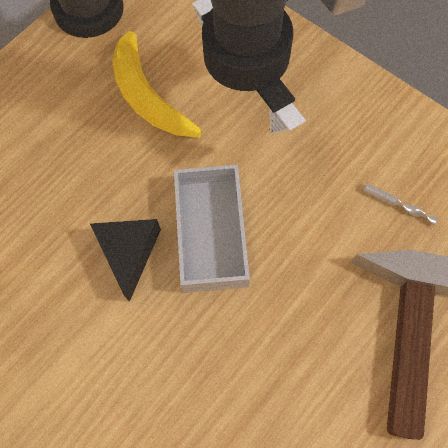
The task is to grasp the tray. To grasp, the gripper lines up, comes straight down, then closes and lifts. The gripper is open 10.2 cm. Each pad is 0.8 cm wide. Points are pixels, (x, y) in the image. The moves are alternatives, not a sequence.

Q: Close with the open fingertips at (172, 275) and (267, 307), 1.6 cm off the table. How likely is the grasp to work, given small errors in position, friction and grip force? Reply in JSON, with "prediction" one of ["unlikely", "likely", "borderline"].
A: {"prediction": "unlikely"}

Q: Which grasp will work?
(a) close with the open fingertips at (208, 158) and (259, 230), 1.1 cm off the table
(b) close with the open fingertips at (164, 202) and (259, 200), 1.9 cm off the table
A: (b)

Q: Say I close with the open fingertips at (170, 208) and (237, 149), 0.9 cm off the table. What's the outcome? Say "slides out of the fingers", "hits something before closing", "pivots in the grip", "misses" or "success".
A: slides out of the fingers

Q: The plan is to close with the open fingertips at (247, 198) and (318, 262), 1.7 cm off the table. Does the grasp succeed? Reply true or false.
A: false

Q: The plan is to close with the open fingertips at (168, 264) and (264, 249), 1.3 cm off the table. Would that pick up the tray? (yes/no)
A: yes

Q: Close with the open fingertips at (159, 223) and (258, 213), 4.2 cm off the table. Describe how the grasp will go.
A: The fingers miss it, and close on air.
